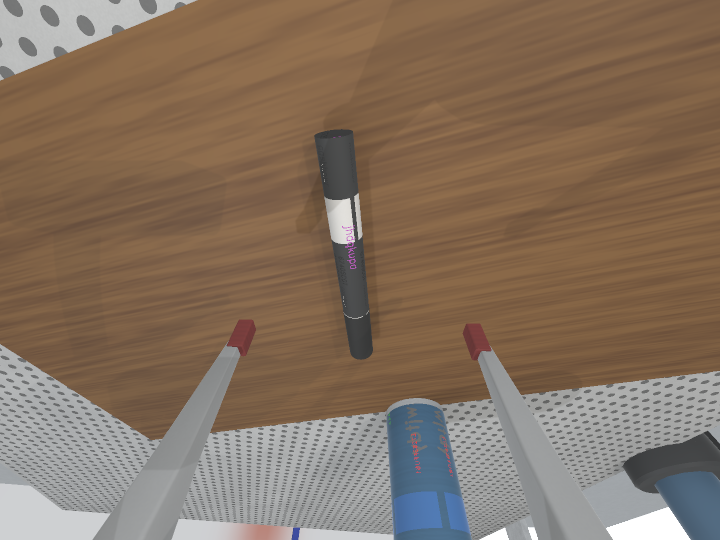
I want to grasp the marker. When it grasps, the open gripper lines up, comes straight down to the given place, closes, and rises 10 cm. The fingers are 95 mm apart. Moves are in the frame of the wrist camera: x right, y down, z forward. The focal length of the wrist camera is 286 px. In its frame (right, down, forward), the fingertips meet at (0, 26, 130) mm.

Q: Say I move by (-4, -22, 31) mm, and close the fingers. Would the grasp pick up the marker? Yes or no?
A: Yes

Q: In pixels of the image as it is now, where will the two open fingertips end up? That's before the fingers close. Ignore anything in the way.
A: (268, 274) and (436, 277)

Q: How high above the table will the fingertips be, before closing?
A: 8 mm

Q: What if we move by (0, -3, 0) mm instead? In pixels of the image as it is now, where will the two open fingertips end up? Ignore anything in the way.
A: (255, 318) and (463, 322)

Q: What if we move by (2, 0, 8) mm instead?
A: (265, 321) and (461, 324)

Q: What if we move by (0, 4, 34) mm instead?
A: (277, 320) and (443, 323)

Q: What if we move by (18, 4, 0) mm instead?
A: (295, 333) and (504, 337)
